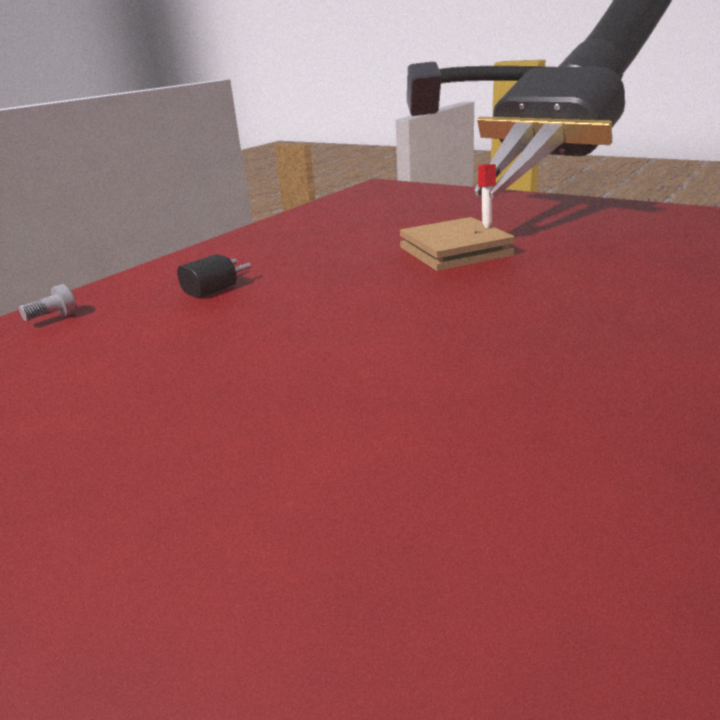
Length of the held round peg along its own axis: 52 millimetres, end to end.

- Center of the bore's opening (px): (479, 232)
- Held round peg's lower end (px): (487, 227)
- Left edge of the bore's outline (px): (473, 232)
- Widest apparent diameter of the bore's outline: 10 px
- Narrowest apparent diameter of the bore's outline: 3 px
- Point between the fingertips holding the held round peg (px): (484, 194)
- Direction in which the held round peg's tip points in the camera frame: [0.05, 0.97, 0.23]
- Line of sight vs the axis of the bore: 73°
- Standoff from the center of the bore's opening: 0.5 mm
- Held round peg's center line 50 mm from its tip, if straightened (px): (488, 167)
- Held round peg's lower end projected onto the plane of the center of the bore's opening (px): (487, 228)
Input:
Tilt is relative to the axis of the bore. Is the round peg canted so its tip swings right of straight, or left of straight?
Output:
Right
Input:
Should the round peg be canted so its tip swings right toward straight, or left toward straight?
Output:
Left
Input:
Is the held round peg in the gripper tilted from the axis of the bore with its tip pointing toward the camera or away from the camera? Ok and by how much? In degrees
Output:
Toward, 14°
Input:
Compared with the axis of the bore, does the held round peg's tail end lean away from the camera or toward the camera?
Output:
Away
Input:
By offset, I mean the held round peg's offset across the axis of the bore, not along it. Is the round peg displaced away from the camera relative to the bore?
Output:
Yes
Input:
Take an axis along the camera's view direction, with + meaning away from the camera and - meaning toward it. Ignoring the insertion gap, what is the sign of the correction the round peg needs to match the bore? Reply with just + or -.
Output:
-
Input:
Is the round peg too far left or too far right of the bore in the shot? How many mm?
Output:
Right, 6.6 mm
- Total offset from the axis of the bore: 12.7 mm
